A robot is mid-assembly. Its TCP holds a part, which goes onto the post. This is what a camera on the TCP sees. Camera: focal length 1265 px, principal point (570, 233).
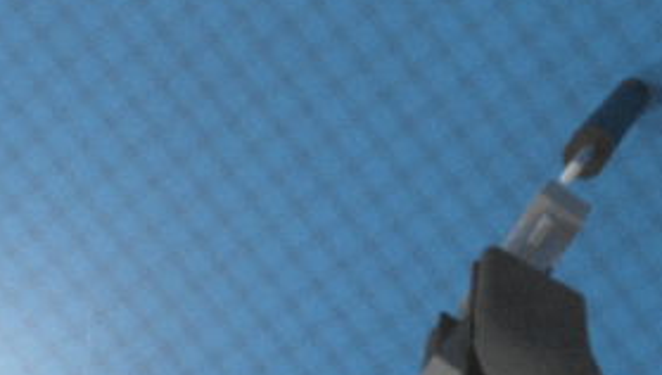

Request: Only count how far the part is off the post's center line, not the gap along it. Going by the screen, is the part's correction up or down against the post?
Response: The correction is up on the screen.
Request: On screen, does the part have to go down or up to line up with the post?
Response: Up
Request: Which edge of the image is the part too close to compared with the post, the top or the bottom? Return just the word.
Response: bottom
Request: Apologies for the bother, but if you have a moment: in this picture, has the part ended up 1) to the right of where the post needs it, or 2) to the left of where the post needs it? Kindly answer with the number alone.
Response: 1
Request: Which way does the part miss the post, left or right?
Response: right
